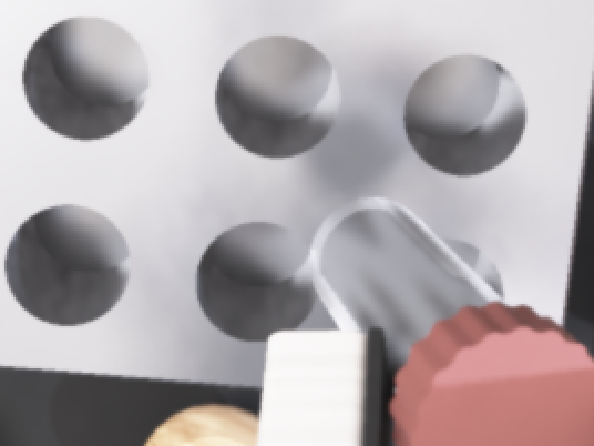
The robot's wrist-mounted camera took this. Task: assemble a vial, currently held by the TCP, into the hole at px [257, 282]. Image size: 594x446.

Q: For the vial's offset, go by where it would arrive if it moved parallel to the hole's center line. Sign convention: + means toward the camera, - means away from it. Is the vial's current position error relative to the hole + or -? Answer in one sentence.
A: The error is +.

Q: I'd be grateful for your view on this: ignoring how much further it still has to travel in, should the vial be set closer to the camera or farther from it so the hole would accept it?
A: farther

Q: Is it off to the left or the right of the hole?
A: right

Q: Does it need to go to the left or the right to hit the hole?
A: left

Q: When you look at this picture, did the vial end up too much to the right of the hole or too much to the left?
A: right

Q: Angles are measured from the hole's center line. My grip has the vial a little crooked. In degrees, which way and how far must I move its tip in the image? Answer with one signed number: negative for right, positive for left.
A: -10.3°
